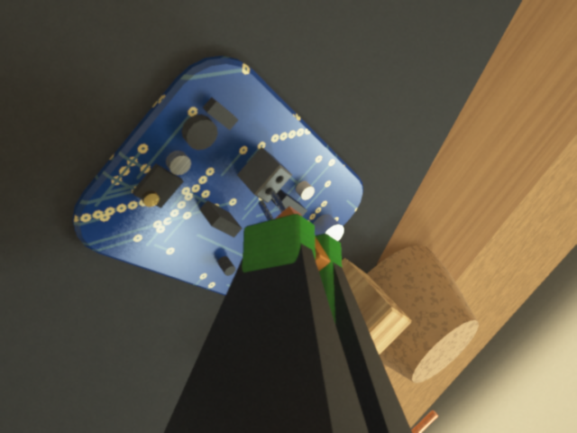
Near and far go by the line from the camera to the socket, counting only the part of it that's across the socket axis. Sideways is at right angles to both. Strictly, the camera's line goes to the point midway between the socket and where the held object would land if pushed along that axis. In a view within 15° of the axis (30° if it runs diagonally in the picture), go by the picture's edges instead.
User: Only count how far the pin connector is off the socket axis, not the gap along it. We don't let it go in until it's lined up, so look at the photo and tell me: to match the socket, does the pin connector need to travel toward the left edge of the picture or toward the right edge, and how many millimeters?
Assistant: Toward the right edge, 3 mm
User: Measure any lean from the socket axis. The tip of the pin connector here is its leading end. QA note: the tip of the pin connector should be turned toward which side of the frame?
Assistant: Left
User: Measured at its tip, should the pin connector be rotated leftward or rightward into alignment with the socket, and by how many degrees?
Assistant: Leftward, 9°
